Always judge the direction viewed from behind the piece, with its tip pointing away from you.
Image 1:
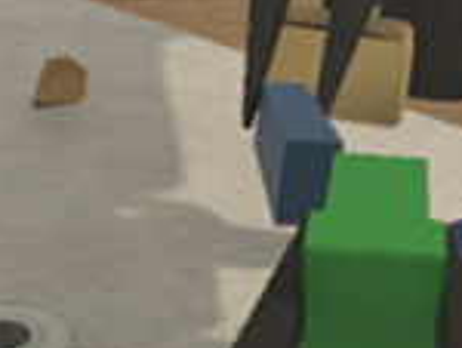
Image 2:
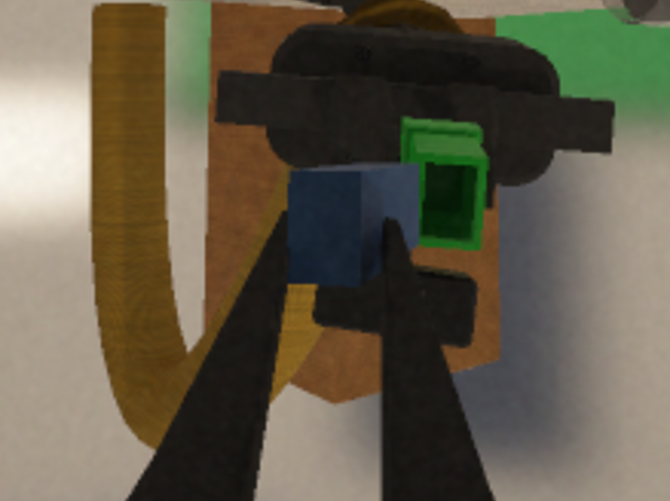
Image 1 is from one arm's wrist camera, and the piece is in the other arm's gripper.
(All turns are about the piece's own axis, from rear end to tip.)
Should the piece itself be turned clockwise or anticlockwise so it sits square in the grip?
Clockwise
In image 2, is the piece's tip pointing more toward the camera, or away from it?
Away
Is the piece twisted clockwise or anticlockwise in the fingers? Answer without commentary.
Anticlockwise
